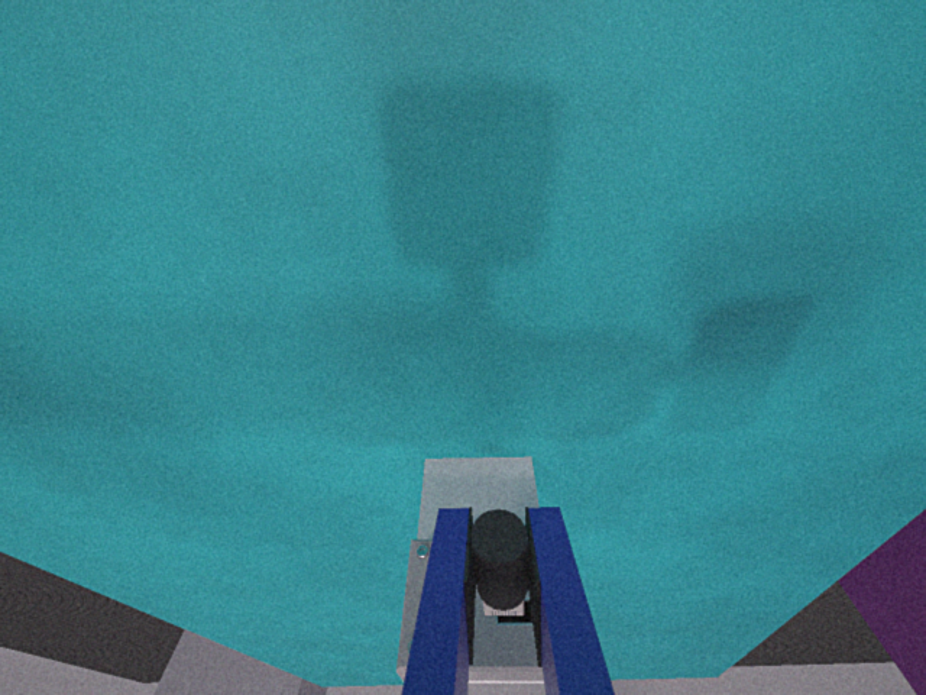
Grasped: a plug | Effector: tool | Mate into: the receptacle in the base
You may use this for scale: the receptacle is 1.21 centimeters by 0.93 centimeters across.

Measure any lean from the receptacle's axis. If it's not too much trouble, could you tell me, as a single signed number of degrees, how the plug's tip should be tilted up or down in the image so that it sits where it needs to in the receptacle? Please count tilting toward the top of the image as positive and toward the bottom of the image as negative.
+3°
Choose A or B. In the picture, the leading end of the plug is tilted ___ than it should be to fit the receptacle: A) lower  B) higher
A
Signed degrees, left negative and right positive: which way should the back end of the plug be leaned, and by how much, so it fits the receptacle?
+3°
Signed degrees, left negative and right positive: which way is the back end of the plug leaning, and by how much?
-3°
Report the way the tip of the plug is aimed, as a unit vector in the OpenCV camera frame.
[0.09, 0.80, 0.59]
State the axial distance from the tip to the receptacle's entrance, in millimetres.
21.8 mm
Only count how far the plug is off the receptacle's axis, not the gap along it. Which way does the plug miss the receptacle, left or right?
left
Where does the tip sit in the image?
[503, 603]
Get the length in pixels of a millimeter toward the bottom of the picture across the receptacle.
3.4
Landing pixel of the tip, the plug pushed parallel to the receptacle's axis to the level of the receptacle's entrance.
[501, 623]
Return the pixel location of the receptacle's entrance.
[514, 611]
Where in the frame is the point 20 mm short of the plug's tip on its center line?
[501, 575]
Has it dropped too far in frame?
Yes
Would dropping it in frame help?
No
